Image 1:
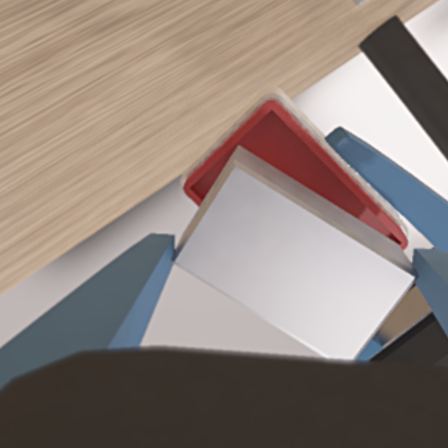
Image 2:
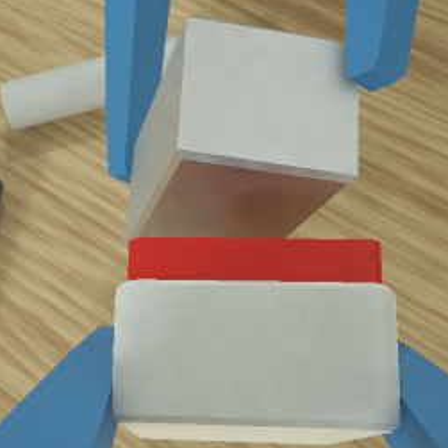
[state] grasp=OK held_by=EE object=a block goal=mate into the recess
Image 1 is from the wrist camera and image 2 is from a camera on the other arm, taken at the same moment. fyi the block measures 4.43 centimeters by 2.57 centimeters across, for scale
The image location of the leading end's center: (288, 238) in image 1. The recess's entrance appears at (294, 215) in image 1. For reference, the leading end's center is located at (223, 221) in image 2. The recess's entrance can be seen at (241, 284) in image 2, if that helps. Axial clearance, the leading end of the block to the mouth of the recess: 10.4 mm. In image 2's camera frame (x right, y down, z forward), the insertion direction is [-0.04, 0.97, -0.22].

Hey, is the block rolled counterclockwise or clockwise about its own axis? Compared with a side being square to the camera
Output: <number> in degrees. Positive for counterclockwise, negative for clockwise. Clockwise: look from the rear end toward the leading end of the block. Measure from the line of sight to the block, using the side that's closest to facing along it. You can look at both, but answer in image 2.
+15

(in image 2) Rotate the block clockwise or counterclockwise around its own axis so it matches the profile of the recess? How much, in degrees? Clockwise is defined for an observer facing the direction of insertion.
clockwise, 14°

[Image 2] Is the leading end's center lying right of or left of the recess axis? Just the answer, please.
left

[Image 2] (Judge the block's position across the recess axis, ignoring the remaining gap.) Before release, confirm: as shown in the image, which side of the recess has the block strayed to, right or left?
Left

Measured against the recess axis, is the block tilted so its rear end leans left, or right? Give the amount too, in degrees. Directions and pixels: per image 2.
right, 3°

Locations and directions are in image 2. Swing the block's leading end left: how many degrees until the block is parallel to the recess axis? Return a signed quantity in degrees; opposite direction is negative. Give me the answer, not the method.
-3

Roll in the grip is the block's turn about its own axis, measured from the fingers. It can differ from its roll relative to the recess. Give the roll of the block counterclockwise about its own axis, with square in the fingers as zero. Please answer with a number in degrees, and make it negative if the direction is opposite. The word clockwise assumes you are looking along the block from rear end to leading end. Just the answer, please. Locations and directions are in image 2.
-30

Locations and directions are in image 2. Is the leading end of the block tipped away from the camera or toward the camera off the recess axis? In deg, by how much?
toward, 3°
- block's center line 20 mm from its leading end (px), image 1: (291, 265)
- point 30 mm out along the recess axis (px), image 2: (241, 111)
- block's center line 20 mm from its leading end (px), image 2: (229, 111)
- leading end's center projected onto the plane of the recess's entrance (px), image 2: (222, 283)
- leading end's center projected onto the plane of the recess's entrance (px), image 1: (287, 224)

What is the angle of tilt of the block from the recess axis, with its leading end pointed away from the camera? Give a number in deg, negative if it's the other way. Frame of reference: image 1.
+4

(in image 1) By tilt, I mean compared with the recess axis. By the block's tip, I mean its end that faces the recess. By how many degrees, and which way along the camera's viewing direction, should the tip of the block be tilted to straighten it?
4° toward the camera
